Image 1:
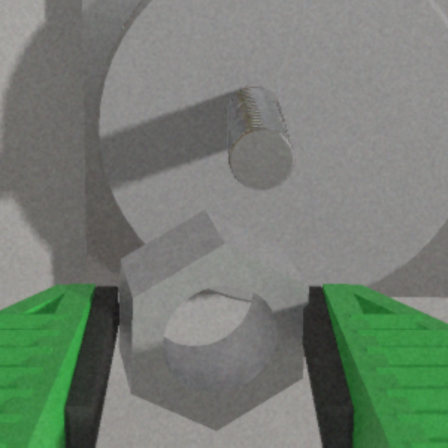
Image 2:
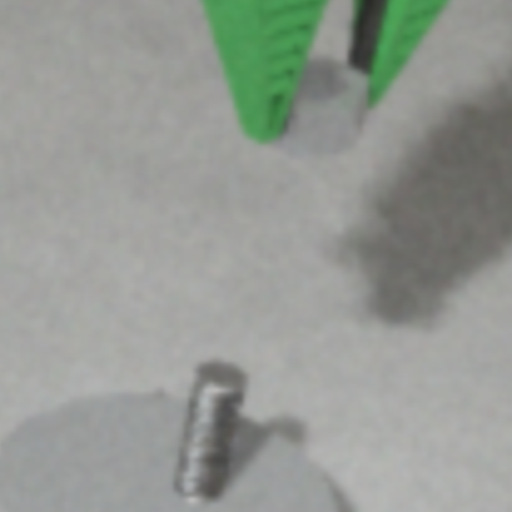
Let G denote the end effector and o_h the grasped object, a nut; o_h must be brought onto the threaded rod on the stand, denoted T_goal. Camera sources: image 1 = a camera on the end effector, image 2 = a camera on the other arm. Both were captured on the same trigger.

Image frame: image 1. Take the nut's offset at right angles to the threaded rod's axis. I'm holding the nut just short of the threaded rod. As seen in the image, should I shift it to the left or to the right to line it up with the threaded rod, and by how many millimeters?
To the right, 8.4 mm

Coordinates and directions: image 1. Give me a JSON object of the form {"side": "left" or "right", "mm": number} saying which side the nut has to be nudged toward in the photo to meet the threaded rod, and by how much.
{"side": "right", "mm": 8.4}

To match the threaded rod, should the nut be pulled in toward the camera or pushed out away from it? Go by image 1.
Pushed out

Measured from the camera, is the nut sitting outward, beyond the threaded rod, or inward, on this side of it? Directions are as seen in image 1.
Inward

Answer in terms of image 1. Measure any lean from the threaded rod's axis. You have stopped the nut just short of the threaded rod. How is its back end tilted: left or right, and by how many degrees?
Right, 13°
